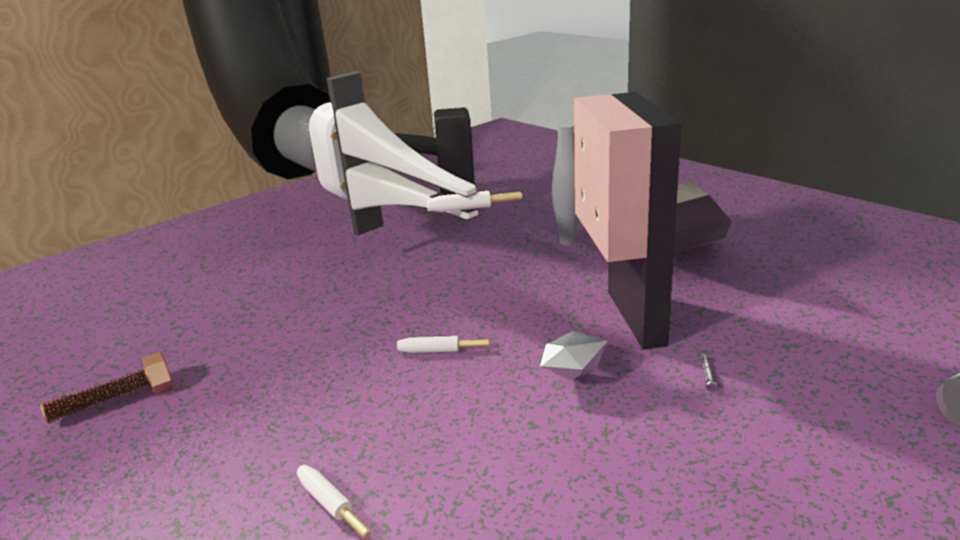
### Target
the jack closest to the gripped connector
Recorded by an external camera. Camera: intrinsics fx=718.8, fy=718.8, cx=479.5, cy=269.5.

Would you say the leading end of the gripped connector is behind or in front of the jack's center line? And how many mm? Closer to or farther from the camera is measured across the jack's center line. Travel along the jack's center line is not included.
Unclear from this view: somewhere between 11.0 mm in front and 0.0 mm. I'd look again from closer, or from another side.

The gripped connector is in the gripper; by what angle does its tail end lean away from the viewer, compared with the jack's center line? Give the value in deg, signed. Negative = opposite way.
-1

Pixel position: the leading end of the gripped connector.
x=521, y=195

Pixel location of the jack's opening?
x=582, y=194

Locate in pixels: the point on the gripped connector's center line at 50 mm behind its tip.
x=430, y=205

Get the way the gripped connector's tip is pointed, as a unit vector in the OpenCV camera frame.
[0.99, -0.12, 0.10]

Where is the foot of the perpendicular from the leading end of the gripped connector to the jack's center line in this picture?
x=521, y=201
